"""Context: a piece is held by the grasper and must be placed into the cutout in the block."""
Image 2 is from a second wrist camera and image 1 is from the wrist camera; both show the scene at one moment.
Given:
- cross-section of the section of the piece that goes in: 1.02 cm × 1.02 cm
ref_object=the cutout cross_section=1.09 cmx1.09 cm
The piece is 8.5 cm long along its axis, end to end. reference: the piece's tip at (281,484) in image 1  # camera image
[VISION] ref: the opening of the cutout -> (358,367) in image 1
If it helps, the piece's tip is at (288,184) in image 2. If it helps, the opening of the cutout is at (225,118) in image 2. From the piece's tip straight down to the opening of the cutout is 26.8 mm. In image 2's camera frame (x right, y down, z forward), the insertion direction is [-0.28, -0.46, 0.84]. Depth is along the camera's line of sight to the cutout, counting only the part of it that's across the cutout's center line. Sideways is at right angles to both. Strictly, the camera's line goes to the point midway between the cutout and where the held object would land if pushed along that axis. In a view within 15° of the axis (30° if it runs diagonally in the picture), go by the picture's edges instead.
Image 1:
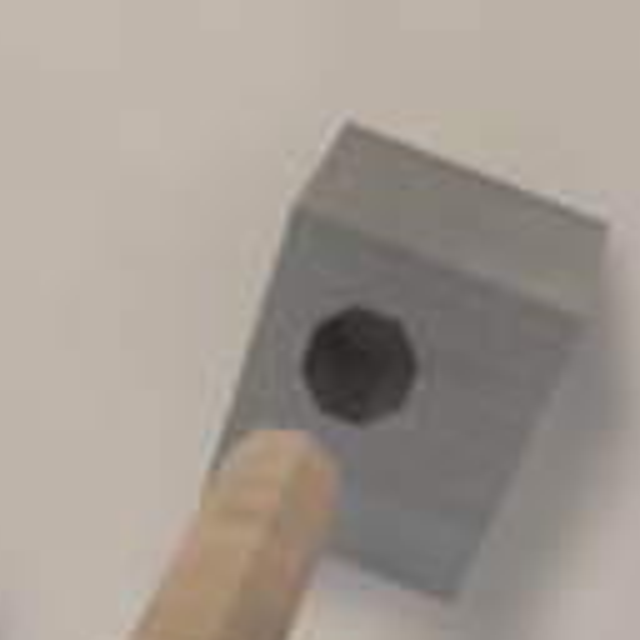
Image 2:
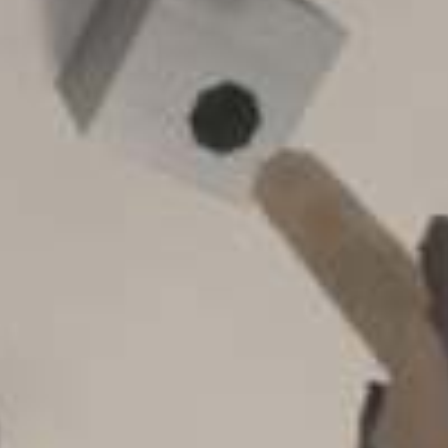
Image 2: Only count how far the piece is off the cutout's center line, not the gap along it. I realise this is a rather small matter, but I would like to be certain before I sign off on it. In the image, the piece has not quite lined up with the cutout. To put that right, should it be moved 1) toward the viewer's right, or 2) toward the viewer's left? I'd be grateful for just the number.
2
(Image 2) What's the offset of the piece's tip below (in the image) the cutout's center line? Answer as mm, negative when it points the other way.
0.5
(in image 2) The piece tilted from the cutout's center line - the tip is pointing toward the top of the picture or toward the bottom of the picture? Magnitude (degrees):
1 degree down
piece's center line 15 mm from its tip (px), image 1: (243,568)
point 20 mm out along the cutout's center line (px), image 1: (317,454)
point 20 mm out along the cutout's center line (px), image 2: (262,164)
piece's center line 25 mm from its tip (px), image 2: (348,253)
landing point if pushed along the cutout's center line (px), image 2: (236,120)
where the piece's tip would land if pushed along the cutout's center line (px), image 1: (340,365)
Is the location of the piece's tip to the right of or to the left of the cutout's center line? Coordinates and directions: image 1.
left
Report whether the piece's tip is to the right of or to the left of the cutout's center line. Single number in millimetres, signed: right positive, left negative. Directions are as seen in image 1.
-1.7
